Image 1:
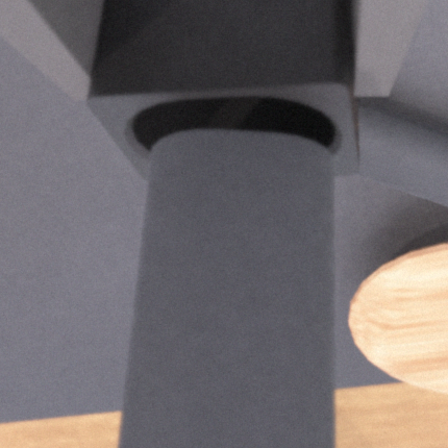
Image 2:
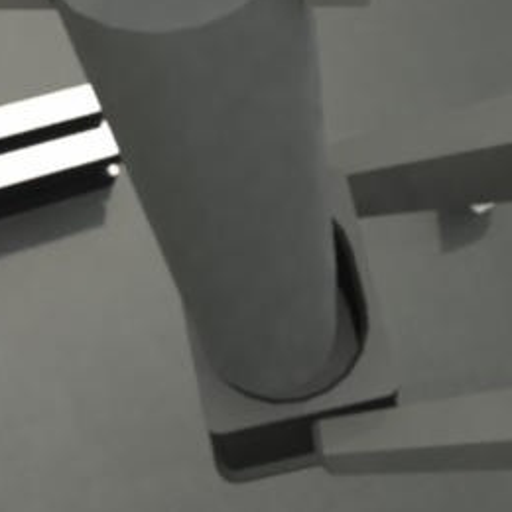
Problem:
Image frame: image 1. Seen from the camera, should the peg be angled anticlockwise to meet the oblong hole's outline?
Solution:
Yes
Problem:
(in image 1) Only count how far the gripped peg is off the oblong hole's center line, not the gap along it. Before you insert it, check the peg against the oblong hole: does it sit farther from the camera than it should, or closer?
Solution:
Farther
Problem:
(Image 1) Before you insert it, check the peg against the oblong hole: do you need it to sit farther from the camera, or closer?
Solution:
Closer
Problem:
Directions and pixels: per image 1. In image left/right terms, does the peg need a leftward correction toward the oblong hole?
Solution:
Yes
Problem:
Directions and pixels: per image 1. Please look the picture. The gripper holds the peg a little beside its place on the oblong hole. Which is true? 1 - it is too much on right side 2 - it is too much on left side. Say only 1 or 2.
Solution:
1
